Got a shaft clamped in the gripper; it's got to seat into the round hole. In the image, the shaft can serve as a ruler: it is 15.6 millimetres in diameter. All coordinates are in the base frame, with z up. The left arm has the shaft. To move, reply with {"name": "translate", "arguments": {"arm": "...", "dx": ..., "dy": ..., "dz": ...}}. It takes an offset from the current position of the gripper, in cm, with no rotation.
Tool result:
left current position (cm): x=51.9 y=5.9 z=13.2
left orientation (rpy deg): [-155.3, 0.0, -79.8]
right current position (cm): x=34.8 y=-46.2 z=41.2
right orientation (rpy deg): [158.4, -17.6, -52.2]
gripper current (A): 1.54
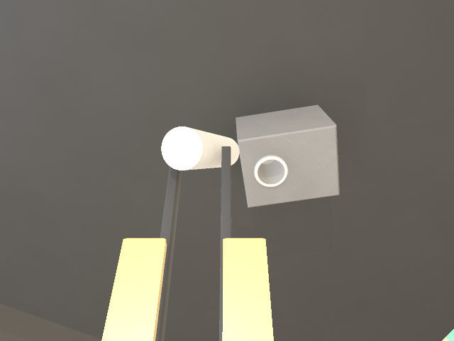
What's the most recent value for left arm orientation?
[-155.3, 0.0, -79.8]
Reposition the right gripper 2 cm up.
{"name": "translate", "arguments": {"arm": "right", "dx": 0.0, "dy": 0.0, "dz": 2.0}}
